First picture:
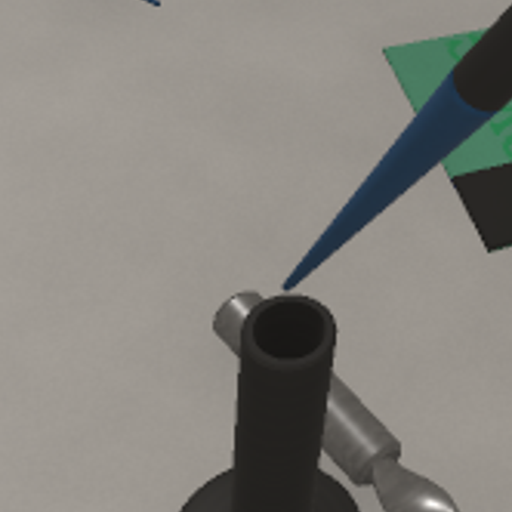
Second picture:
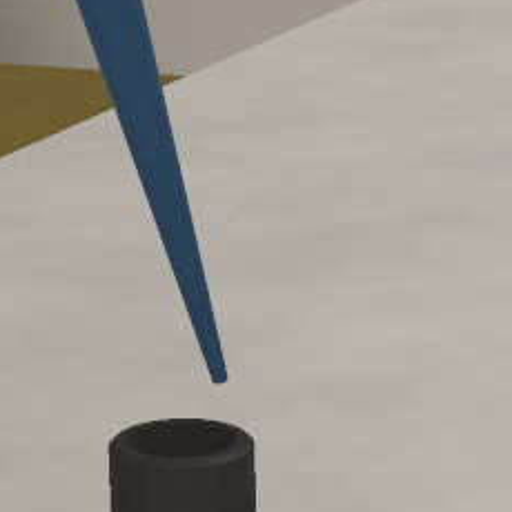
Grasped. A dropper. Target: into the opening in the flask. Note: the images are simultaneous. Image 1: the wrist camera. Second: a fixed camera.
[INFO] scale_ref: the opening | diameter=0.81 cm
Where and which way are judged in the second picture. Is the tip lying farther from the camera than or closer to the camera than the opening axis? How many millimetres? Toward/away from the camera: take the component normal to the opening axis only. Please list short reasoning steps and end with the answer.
The second picture: tip at (220, 379), opening at (181, 439)
The first picture: tip at (286, 286), opening at (289, 329)
Let g be the gap along the axis, d the offset away from the second picture's camera, and s the offset to the right in the second picture
s ≈ 2.9 mm
In the second picture it looks 4.3 mm out along the axis: 0.95 g + 0.32 d = 4.3
In the first picture it looks -0.8 mm across the axis (right is positive): -1.0 d - 0.09 s = -0.8
Solving: g = 4.3 mm, d = 0.5 mm
Answer: 0.5 mm farther
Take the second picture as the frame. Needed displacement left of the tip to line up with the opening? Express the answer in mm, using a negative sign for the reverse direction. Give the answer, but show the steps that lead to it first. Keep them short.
Tip at (220, 379), opening at (181, 439)
Gap along the axis ≈ 4.3 mm
Pushed straight in, it lands at (221, 436)
Its miss has a component of 40.6 px right
Scale that way ≈ 13.85 px/mm
Offset = 40.6 / 13.85 = 2.9 mm
Answer: 2.9
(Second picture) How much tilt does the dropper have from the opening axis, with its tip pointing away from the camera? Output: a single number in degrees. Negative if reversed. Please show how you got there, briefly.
If it were straight, the dropper would be seen about 73° from end-on
It's seen about 56° from end-on
Its top leans 73 - 56 = 17° closer to the camera, so its tip points farther from the camera
Answer: 17
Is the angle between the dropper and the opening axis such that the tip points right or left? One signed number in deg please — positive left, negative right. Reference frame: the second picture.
-12
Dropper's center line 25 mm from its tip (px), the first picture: (375, 194)
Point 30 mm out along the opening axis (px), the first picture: (306, 161)
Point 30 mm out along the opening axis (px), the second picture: (168, 31)
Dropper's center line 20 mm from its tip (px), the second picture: (152, 148)
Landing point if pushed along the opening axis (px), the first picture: (284, 308)
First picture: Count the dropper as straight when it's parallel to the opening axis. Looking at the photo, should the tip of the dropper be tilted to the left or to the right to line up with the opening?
To the right.
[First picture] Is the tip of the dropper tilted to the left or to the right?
The tip is tilted to the left.
